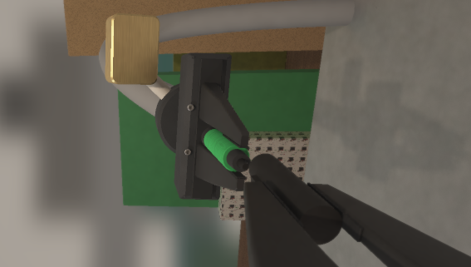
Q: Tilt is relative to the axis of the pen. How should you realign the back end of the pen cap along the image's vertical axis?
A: Tilt it up
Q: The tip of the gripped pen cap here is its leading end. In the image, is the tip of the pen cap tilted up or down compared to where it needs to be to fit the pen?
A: up
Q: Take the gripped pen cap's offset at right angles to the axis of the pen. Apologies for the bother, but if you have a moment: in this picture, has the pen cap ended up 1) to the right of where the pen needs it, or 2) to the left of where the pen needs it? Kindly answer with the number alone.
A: 1
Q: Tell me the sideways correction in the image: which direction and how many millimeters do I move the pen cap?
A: Left, 6.2 mm
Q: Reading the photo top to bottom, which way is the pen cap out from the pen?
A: Toward the top
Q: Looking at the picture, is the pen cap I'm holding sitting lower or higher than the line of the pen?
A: higher
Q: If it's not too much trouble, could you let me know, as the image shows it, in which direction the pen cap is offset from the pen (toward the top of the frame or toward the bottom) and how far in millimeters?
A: Toward the top of the frame, 1.3 mm
